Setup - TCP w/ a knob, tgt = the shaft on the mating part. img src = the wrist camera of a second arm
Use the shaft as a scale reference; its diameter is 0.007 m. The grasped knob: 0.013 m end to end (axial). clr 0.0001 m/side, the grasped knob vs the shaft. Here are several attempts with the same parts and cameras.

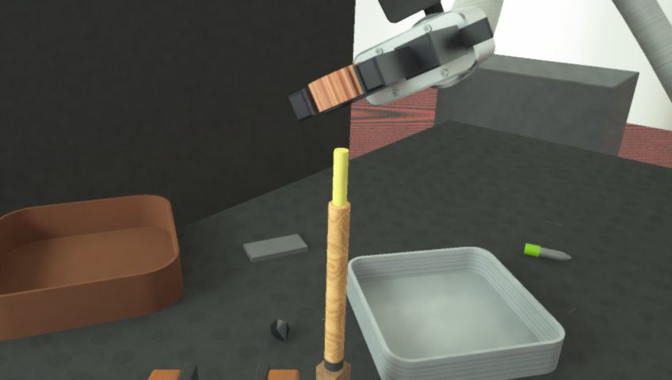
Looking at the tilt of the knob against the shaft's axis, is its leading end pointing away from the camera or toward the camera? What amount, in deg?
toward, 13°
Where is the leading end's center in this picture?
(346, 100)
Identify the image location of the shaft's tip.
(341, 150)
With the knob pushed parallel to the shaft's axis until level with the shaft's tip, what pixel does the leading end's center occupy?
(344, 147)
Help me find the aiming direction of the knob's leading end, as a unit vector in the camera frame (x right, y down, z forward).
[0.39, 0.91, 0.15]

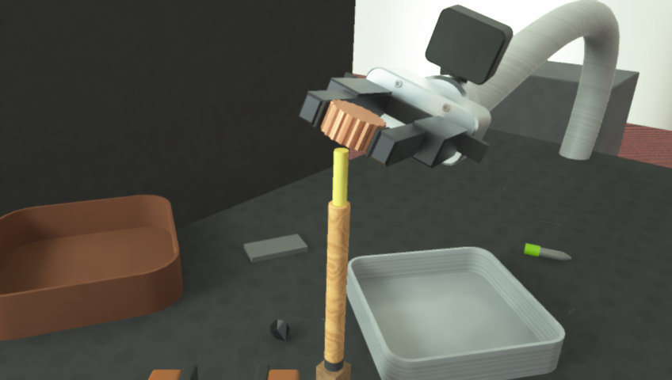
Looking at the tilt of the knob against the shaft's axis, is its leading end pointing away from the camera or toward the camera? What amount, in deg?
toward, 1°
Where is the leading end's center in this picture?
(347, 138)
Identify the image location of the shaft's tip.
(341, 150)
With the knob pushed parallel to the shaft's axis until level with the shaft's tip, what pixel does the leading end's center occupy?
(347, 151)
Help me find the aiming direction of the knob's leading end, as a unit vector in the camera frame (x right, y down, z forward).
[-0.38, 0.85, 0.36]

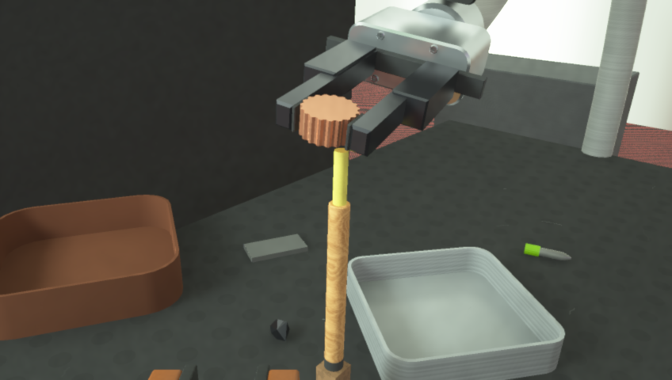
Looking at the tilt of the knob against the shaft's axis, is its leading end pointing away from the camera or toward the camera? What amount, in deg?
away, 12°
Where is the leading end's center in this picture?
(327, 132)
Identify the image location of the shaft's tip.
(341, 150)
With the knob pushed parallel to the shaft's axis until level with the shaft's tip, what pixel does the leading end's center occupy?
(327, 147)
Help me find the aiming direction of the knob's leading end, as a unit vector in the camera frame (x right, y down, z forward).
[-0.09, 0.81, 0.57]

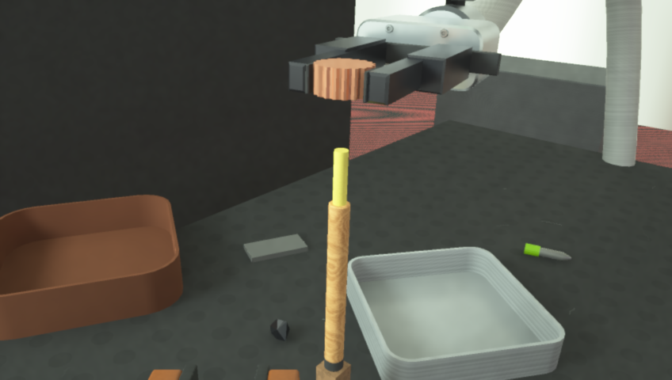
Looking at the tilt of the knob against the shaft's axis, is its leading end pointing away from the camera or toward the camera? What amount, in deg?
0°
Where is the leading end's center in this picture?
(343, 93)
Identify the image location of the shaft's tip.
(341, 150)
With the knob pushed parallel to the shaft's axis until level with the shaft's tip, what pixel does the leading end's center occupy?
(341, 150)
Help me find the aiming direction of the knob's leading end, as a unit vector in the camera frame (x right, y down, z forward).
[-0.03, 0.92, 0.40]

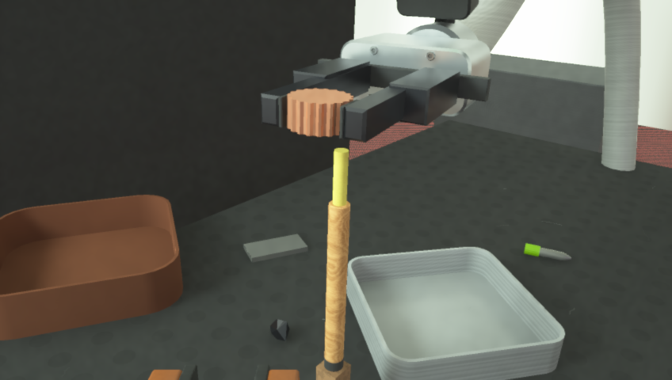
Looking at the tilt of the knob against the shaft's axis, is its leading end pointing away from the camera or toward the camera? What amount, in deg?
0°
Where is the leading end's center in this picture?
(319, 126)
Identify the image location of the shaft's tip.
(341, 150)
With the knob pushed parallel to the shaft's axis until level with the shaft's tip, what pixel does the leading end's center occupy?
(318, 164)
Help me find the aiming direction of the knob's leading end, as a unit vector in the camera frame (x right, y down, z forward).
[-0.04, 0.92, 0.40]

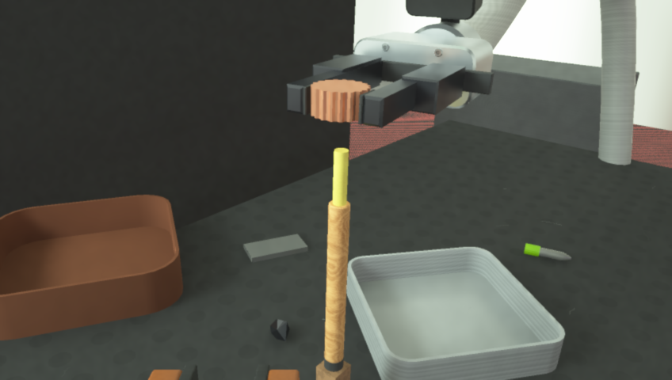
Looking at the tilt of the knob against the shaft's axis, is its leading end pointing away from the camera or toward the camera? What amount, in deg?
0°
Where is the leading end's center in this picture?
(339, 114)
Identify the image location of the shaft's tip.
(341, 150)
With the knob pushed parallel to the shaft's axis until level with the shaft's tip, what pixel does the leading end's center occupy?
(338, 147)
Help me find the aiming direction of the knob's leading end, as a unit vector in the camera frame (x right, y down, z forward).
[-0.03, 0.91, 0.41]

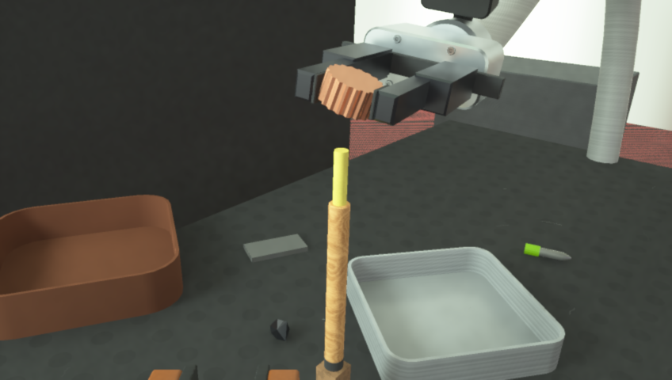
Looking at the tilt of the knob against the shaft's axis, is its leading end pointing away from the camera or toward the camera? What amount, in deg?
away, 9°
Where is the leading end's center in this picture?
(346, 105)
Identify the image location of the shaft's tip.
(341, 150)
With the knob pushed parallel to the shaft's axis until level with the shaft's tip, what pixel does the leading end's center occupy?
(344, 150)
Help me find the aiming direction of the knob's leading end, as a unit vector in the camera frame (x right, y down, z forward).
[-0.33, 0.79, 0.51]

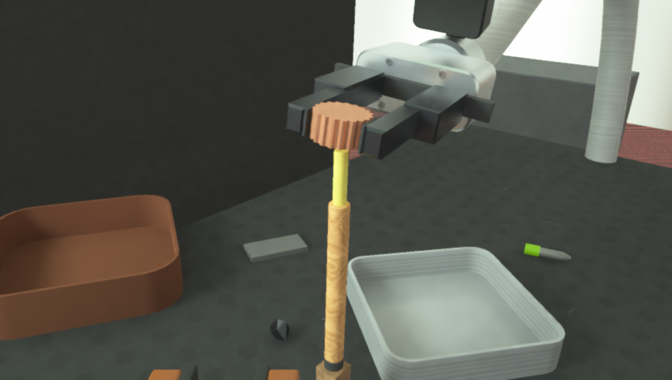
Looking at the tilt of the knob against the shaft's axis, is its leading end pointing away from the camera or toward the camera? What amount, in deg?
away, 3°
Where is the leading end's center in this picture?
(339, 138)
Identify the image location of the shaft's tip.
(341, 150)
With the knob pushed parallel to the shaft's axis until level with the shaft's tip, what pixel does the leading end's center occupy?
(338, 152)
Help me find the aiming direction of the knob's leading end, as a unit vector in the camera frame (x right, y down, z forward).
[-0.13, 0.89, 0.44]
